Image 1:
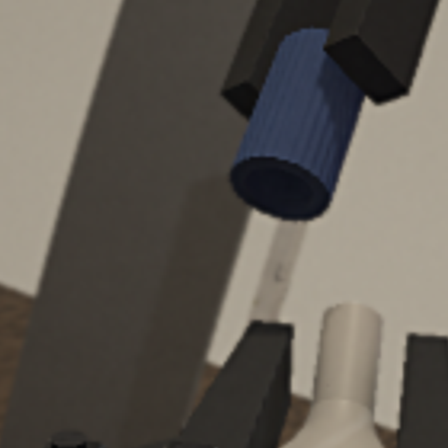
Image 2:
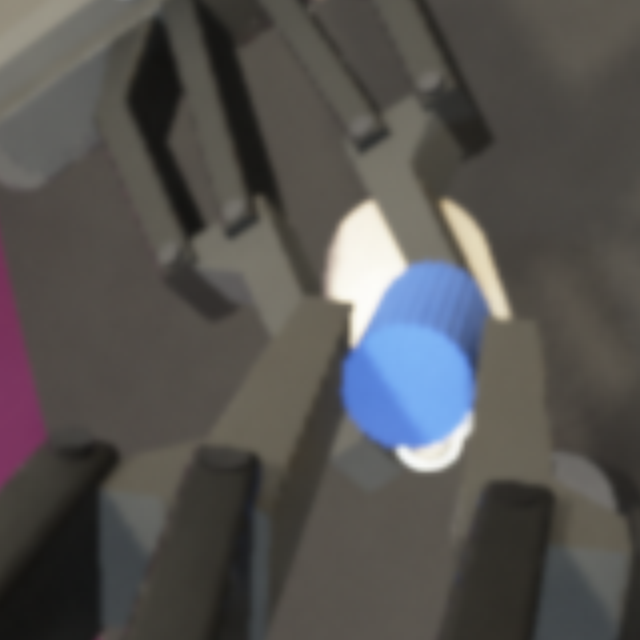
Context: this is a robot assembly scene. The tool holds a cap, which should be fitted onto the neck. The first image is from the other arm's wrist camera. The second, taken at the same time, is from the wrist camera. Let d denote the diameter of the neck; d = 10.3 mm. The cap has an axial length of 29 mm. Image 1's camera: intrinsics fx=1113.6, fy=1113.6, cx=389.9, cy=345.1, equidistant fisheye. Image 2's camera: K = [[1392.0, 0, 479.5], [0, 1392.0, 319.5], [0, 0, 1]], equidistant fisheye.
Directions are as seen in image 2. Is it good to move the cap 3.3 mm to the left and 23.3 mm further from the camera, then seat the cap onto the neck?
Not yet. Tilt the cap's tail end 9° to the right, pivoting on its leading end. Then make that move, and push it straight on.
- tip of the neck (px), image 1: [353, 319]
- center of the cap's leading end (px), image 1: [279, 190]
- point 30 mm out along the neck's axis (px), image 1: [369, 185]
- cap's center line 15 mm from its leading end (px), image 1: [304, 120]
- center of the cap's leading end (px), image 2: [433, 318]
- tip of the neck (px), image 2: [428, 439]
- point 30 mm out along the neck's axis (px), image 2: [438, 521]
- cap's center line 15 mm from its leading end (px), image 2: [420, 352]
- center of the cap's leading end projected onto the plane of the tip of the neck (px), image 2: [430, 297]
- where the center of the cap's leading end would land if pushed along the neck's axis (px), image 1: [270, 241]
